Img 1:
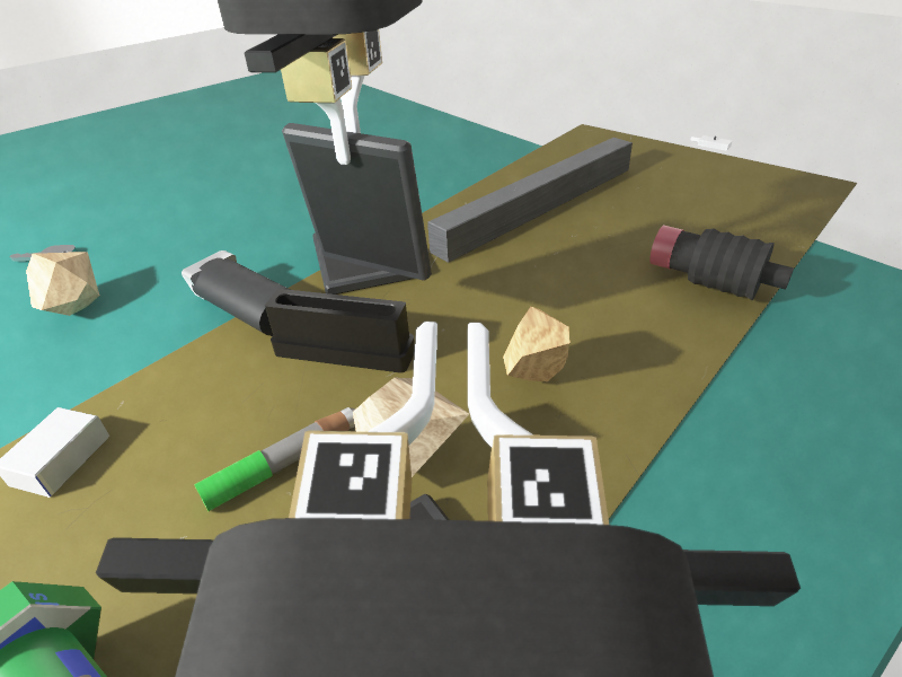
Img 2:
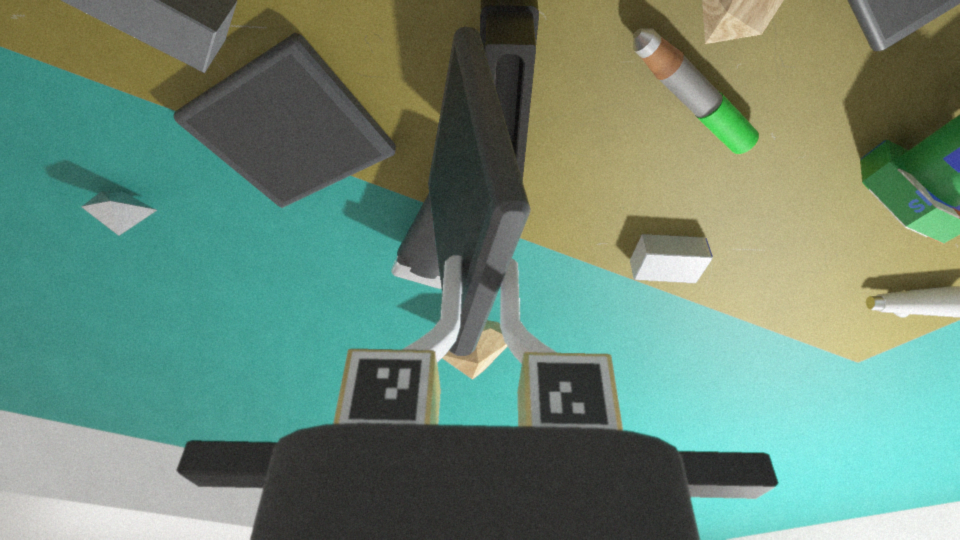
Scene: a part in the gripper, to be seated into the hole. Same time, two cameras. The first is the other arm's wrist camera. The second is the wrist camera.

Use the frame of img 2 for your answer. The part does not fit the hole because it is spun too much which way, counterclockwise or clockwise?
clockwise
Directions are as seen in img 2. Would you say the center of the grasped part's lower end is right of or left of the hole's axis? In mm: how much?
left, 18.5 mm
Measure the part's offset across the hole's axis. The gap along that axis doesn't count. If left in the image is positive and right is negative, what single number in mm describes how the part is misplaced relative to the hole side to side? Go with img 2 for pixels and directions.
+18.5 mm
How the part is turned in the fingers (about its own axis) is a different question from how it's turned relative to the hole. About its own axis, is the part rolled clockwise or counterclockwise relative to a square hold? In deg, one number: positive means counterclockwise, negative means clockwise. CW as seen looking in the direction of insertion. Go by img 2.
-11
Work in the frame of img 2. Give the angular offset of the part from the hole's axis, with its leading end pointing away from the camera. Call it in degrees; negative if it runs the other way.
0
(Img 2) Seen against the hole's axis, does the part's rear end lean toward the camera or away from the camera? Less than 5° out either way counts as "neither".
neither
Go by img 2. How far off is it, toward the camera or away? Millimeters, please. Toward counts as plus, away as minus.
+15.9 mm
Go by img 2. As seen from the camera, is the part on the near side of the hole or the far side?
near
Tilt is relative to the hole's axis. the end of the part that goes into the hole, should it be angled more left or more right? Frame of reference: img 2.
right
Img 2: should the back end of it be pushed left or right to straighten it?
left
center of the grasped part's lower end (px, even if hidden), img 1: (375, 265)
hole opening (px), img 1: (334, 304)
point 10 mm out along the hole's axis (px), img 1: (331, 286)
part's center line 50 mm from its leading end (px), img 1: (353, 175)
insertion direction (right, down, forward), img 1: [0.05, 0.78, 0.62]
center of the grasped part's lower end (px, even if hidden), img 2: (450, 117)
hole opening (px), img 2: (505, 136)
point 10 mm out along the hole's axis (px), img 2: (505, 154)
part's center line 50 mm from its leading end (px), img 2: (472, 235)
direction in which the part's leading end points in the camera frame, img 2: [-0.15, -0.79, 0.60]
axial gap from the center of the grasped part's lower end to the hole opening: 12.1 mm
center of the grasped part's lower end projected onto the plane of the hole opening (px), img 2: (452, 94)
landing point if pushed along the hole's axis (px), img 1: (378, 286)
